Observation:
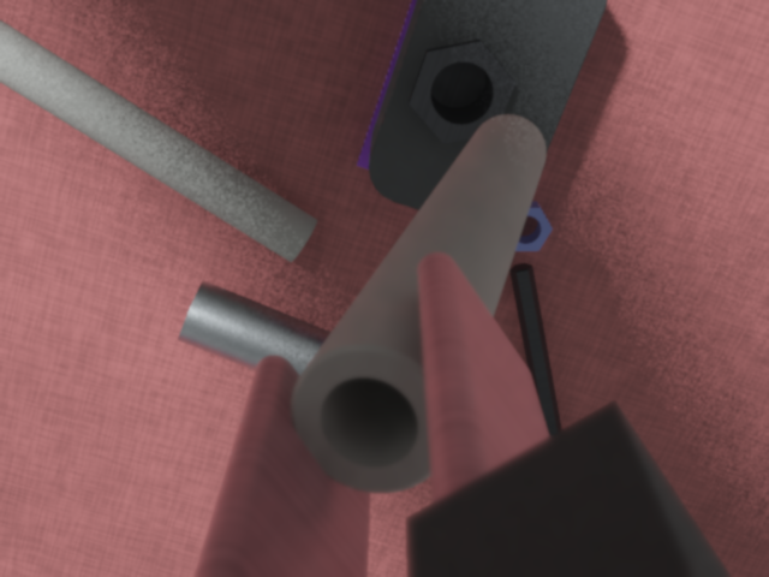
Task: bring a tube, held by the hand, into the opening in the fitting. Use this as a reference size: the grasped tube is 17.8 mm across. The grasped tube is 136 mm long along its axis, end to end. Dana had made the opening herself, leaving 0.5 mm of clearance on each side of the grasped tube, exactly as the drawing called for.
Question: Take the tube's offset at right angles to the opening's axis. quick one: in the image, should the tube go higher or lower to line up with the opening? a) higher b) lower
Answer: a
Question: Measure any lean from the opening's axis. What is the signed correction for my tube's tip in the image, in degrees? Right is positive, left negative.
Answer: -12°
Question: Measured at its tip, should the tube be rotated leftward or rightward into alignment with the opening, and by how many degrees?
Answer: Leftward, 12°
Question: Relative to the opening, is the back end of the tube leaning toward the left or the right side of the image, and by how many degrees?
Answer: Toward the left side, 12 degrees
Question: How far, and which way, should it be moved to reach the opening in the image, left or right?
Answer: 6.3 mm left
